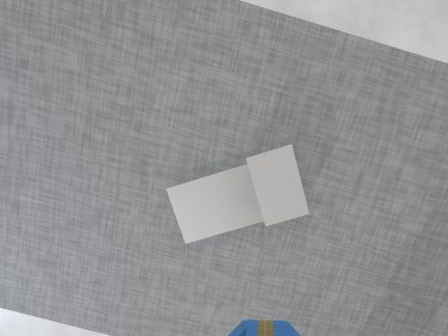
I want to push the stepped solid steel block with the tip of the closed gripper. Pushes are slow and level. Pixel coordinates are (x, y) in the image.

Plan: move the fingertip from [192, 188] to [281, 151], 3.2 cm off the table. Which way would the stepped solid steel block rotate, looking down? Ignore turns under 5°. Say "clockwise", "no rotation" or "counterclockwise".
clockwise
